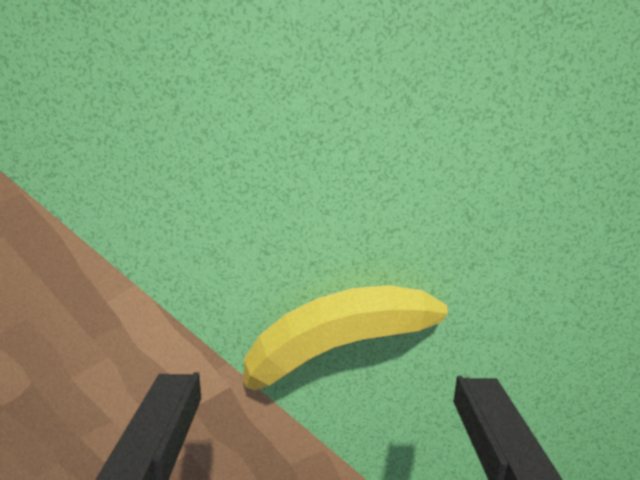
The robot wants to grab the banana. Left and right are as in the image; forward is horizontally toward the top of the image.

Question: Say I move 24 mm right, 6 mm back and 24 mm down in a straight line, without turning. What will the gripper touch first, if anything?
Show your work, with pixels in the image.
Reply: Path of the gripper's tip: (327, 386) to (384, 361)
Height above the table: 56 mm to 32 mm
Nothing is in the way.
Answer: Nothing
